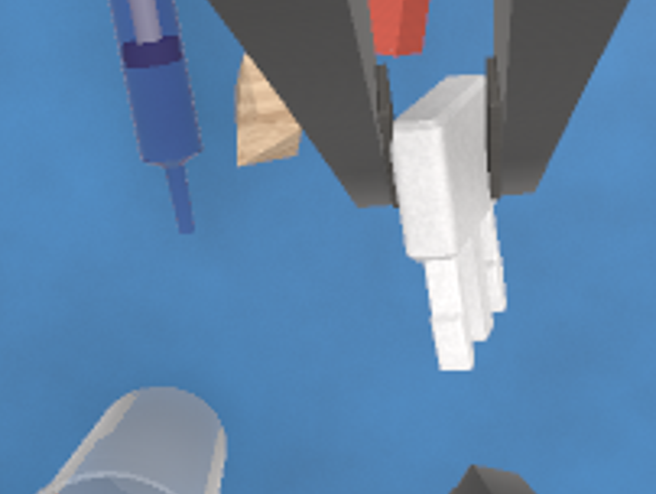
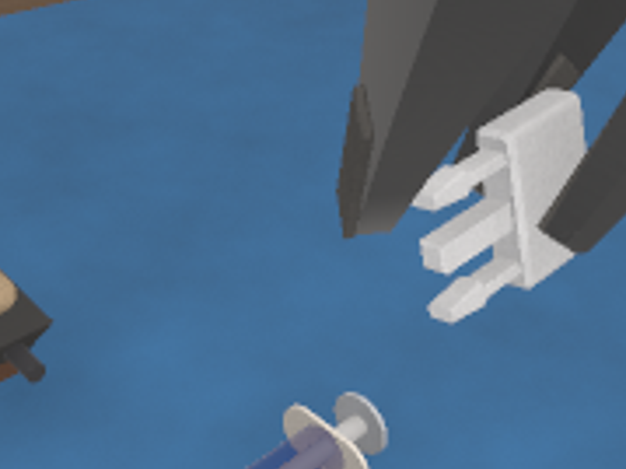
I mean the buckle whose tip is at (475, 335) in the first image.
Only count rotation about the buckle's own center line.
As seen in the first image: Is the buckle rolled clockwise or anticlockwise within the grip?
Clockwise

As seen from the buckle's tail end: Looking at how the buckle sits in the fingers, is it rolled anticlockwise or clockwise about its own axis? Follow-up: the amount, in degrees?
18° clockwise

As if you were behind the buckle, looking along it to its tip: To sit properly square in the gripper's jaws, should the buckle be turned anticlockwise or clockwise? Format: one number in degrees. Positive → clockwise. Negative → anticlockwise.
-18

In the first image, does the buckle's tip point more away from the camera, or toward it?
Away
